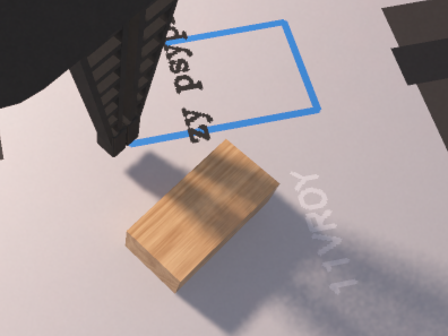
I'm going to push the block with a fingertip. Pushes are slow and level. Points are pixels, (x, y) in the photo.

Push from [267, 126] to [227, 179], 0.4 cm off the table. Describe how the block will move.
It slides along with almost no turn.
